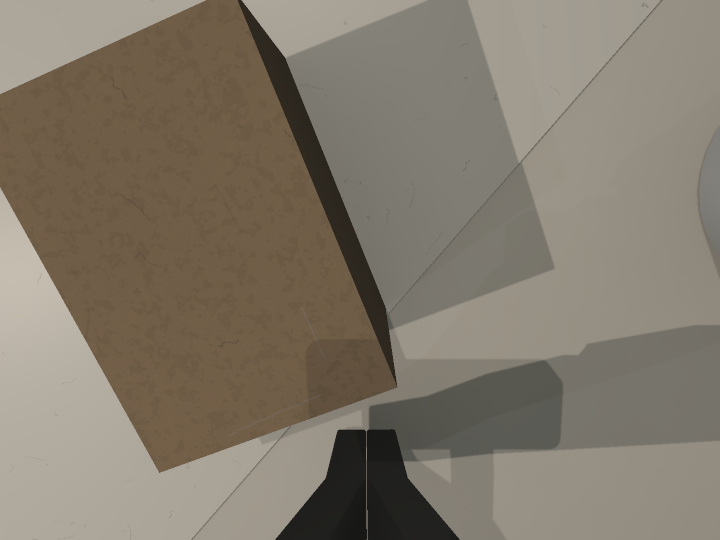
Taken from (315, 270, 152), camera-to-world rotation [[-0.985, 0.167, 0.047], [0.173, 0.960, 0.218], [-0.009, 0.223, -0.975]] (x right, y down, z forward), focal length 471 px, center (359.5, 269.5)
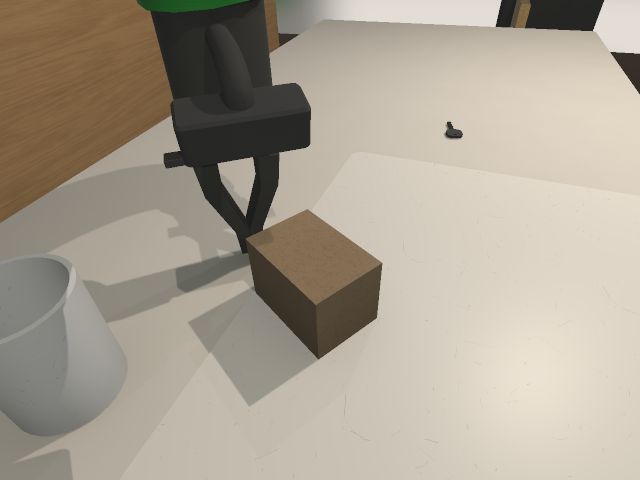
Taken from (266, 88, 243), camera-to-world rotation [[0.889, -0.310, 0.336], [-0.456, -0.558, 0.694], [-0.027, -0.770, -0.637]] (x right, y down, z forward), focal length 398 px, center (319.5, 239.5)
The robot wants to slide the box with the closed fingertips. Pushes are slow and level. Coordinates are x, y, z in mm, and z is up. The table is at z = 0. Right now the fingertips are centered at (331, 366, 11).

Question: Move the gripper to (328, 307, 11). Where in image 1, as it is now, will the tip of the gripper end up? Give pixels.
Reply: (343, 291)

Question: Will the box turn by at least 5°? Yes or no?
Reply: Yes
